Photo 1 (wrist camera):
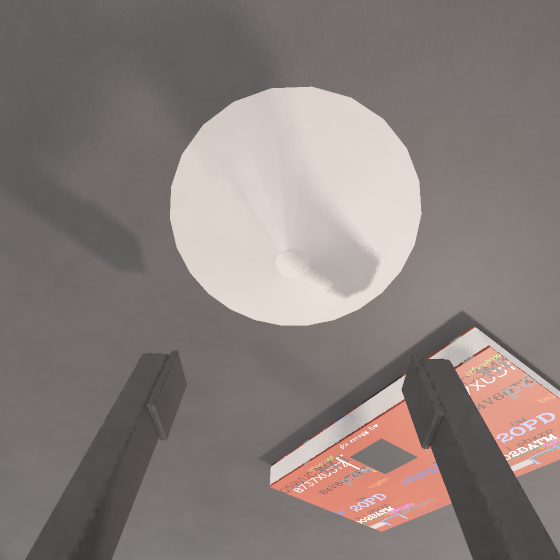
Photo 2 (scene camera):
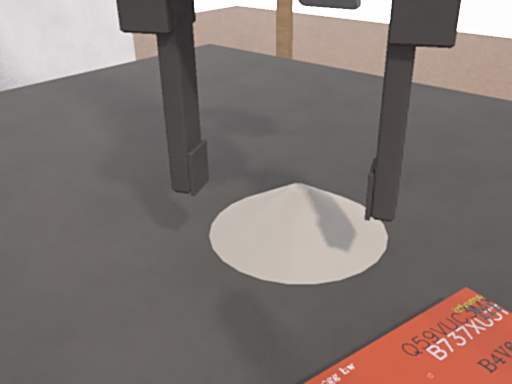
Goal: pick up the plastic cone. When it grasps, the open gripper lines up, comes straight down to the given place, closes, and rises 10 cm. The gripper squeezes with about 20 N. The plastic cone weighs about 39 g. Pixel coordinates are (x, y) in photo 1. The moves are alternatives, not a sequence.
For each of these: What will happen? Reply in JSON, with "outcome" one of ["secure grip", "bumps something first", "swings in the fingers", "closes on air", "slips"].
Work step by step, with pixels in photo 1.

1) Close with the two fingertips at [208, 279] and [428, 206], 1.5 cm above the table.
Way in: clear.
The fingers overlap it by 0.7 cm from their tips.
They meet a corner or a slope.
That's too steep for friction to hold.
Answer: {"outcome": "slips"}

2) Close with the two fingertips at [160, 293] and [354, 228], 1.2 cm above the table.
Way in: a finger hits the plastic cone at [355, 224].
Answer: {"outcome": "bumps something first"}
